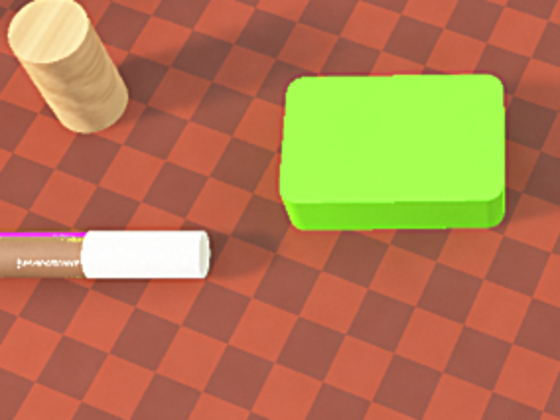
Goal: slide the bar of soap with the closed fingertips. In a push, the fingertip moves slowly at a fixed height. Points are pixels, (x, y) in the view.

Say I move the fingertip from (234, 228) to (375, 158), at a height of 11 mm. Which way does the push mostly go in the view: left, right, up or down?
right

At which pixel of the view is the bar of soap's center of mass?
(396, 152)

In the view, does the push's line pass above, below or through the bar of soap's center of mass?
Through it

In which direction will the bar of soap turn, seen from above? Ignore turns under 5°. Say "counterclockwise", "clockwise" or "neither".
neither
